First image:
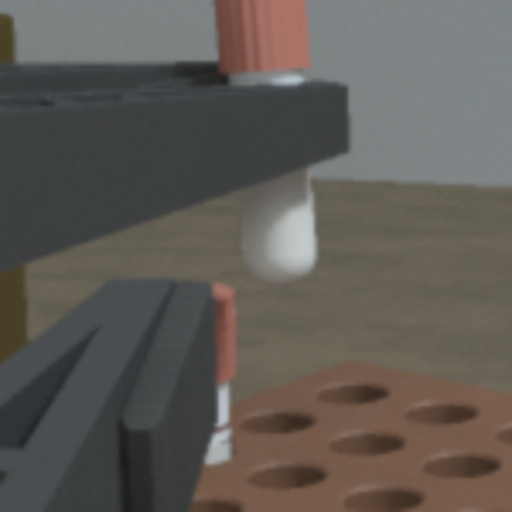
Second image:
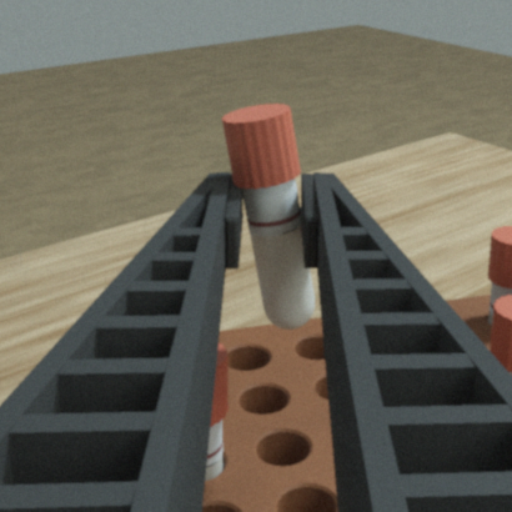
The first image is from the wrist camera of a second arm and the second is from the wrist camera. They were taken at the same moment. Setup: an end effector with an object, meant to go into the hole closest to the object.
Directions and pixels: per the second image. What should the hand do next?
Tilt the object's tail end 10° right and 2° to the near side, pivoting on its tip. Shift the object 1.4 mm left and 0.9 mm to the far side. Then guide it straight in.
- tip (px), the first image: [282, 287]
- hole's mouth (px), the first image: [286, 474]
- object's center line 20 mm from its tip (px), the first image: [269, 124]
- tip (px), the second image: [293, 325]
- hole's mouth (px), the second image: [283, 446]
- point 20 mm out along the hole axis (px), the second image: [284, 347]
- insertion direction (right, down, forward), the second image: [-0.03, 0.95, 0.30]
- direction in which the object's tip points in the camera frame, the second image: [0.14, 0.95, 0.26]
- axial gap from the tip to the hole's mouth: 24.6 mm
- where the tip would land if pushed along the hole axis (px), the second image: [291, 449]
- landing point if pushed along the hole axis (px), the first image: [287, 479]
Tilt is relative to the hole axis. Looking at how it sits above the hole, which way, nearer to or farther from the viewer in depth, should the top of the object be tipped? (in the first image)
Toward the viewer
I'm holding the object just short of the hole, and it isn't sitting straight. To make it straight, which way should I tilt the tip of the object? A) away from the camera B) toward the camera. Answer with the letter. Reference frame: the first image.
A
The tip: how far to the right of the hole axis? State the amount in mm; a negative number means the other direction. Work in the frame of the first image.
0.1
